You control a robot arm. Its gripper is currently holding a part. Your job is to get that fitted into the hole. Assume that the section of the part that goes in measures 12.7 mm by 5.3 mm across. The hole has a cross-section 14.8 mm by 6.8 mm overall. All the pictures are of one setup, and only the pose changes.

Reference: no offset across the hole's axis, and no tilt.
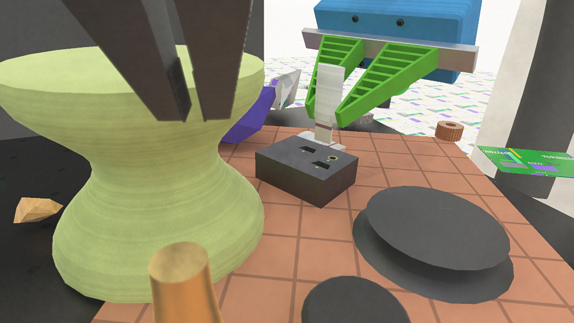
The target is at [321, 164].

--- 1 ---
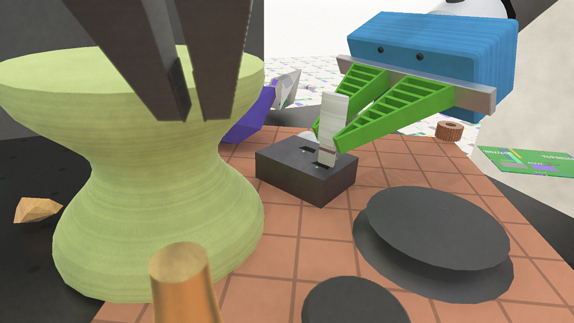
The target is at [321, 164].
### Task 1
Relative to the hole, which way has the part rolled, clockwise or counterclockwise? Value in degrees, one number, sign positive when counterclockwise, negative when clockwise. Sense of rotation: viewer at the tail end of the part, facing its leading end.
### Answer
2

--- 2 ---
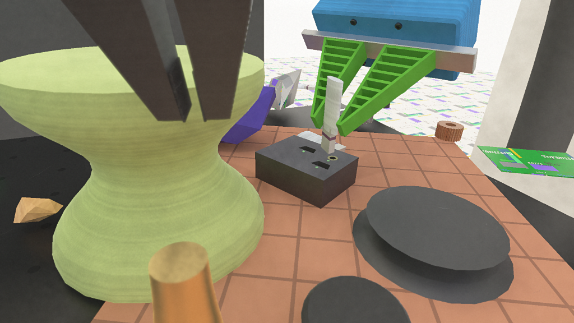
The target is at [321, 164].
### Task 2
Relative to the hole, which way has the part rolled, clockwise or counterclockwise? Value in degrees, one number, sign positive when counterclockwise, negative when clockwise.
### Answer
-32
